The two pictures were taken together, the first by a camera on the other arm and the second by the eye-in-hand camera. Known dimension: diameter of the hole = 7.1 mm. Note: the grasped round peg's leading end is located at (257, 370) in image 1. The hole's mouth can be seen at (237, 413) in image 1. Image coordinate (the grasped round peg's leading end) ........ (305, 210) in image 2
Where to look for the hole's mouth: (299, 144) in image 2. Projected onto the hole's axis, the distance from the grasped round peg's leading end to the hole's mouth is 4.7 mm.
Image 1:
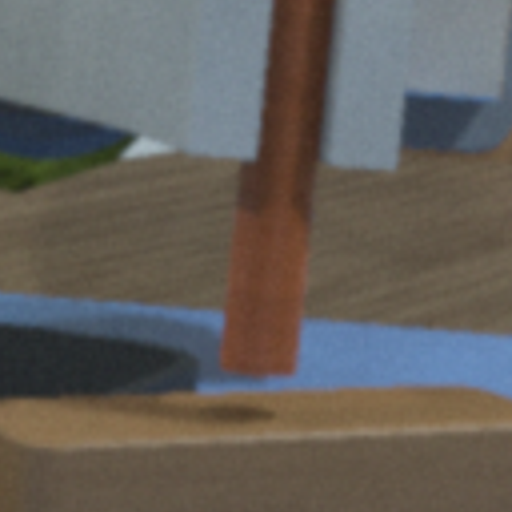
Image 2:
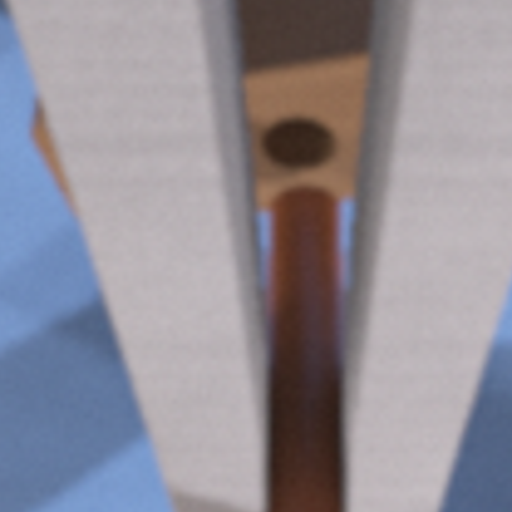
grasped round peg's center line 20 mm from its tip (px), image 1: (281, 142)
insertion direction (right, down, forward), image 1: [-0.05, 0.99, 0.16]
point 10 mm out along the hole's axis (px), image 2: (294, 227)
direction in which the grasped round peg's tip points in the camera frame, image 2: [0.00, -0.83, 0.56]
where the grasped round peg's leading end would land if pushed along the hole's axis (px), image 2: (307, 172)
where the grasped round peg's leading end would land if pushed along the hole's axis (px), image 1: (254, 422)
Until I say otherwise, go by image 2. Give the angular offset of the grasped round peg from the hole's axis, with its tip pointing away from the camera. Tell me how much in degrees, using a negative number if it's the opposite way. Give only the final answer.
1
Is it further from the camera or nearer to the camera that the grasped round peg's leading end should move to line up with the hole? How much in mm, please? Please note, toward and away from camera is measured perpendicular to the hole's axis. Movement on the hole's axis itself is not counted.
3.7 mm nearer
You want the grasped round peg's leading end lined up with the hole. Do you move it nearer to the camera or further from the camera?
nearer
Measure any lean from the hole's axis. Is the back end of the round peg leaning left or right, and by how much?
Right, 2°
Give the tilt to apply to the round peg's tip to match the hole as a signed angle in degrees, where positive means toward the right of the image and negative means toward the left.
+2°
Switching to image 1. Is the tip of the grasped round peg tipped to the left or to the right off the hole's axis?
left
